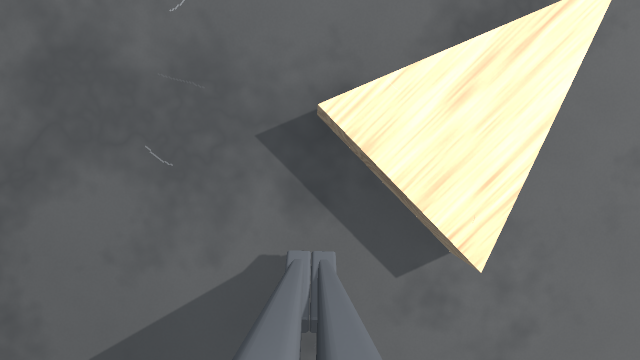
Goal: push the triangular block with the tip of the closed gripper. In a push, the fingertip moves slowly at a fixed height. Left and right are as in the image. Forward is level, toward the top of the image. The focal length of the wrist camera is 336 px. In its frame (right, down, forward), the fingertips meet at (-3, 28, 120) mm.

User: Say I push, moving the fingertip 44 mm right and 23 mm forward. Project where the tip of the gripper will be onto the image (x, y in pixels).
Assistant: (434, 194)

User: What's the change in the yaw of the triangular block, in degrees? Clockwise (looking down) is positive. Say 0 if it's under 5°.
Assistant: -15

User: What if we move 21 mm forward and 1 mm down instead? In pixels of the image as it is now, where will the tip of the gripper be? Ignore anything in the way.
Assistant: (311, 199)
